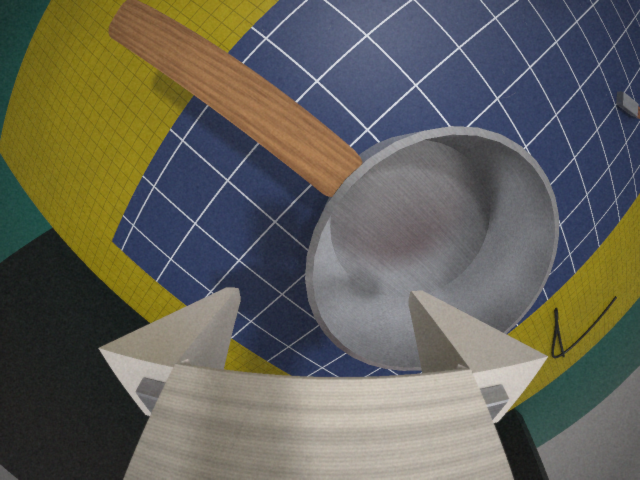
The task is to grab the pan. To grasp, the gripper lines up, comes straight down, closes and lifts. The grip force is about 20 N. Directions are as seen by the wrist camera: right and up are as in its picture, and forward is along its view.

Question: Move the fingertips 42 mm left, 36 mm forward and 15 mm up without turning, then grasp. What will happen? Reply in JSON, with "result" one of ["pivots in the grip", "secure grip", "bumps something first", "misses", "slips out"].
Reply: {"result": "bumps something first"}
